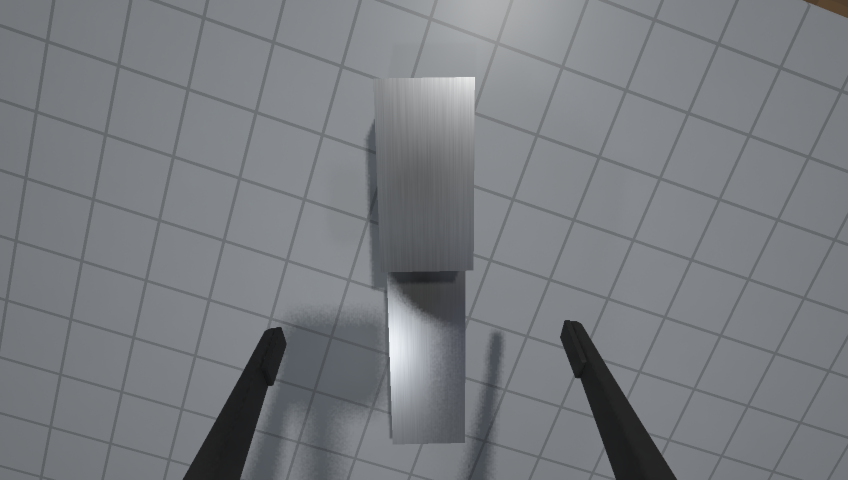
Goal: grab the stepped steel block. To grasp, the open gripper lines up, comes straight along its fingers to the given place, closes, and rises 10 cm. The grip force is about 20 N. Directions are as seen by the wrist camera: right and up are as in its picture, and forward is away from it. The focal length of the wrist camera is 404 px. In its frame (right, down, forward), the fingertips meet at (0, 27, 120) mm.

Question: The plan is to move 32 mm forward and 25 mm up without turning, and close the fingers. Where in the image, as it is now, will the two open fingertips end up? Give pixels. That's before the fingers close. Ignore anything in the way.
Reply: (313, 249) and (531, 244)

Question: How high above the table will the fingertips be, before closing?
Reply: 20 mm

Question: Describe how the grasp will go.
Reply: It's held firmly, and lifts cleanly.

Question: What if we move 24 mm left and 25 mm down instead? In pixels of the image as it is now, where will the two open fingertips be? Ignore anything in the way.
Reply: (204, 420) and (481, 413)

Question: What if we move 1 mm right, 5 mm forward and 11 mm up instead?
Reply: (293, 295) and (559, 289)

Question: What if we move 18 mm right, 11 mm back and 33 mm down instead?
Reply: (338, 469) and (643, 461)

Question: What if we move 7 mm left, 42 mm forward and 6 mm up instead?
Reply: (303, 294) and (509, 289)

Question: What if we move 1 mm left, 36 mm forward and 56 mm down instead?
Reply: (313, 457) and (526, 452)

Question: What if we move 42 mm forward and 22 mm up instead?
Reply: (320, 255) and (526, 250)
